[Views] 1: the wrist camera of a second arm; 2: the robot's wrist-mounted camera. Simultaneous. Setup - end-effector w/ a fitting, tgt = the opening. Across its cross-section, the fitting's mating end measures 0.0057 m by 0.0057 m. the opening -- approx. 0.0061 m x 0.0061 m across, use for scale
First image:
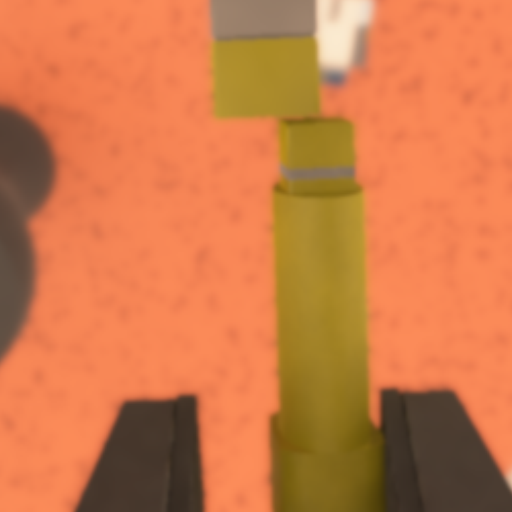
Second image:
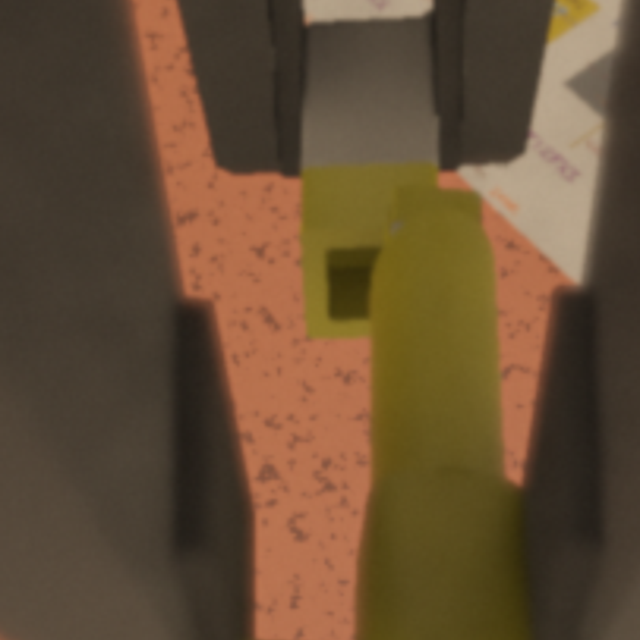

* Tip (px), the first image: [315, 119]
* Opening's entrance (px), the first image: [267, 115]
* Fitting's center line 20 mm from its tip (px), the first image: [322, 355]
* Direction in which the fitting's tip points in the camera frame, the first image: [-0.04, -1.00, -0.06]
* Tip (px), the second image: [431, 220]
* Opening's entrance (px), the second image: [371, 283]
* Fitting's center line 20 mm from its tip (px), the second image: [436, 454]
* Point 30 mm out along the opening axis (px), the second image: [374, 623]
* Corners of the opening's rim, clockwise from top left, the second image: [323, 248], [417, 244], [417, 318], [327, 321]
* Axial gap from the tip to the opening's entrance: 0.0003 m
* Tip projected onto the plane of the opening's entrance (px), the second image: [431, 217]
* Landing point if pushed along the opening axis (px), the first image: [315, 116]
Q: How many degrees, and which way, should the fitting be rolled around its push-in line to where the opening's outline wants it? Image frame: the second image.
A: 8° counterclockwise.
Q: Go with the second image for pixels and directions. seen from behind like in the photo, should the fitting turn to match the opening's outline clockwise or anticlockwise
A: anticlockwise
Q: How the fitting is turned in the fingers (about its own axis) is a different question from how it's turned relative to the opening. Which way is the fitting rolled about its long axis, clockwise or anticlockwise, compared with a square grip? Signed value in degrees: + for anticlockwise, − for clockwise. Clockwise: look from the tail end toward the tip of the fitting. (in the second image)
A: -8
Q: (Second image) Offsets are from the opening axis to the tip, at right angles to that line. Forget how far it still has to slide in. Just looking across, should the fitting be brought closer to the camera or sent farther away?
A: farther away
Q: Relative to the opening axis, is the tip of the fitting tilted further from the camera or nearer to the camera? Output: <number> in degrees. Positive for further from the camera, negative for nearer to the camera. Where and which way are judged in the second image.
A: -4
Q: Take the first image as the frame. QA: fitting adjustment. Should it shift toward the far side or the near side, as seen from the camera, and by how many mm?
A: Far side, 5.0 mm
